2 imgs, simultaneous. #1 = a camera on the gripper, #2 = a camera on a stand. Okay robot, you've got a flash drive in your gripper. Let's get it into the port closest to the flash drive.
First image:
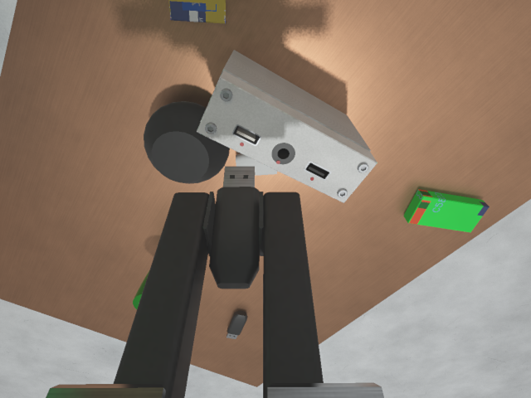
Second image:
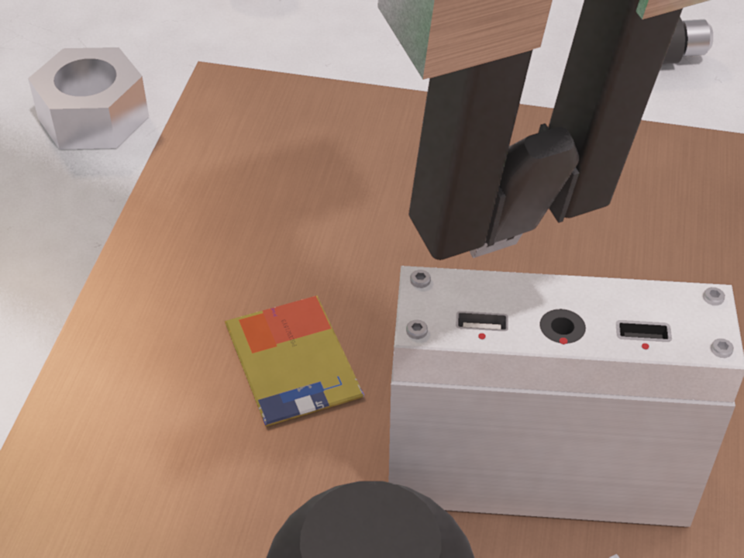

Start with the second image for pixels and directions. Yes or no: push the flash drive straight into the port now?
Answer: No. Tilt the flash drive's tail end 11° to the left and 18° further from the camera, pivoting on its leading end. Twist it 29° clockwise, as seen from its tail end. Shift the flash drive 2 mm further from the camera. Then push it straight in.
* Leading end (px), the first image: (240, 169)
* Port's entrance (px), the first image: (246, 135)
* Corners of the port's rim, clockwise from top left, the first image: (237, 125), (260, 136), (255, 145), (232, 133)
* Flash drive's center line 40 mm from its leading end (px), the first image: (234, 261)
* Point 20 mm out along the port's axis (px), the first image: (244, 153)
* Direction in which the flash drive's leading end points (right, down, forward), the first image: [0.00, -0.82, 0.57]
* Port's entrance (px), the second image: (482, 321)
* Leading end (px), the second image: (490, 243)
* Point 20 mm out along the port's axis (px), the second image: (488, 267)
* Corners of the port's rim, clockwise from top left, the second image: (458, 312), (506, 315), (506, 329), (457, 327)
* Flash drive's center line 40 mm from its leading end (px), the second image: (537, 162)
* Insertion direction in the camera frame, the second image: [-0.01, 0.68, 0.73]
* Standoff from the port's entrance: 31 mm
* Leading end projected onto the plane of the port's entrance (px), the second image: (481, 328)
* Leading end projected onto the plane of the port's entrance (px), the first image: (244, 139)
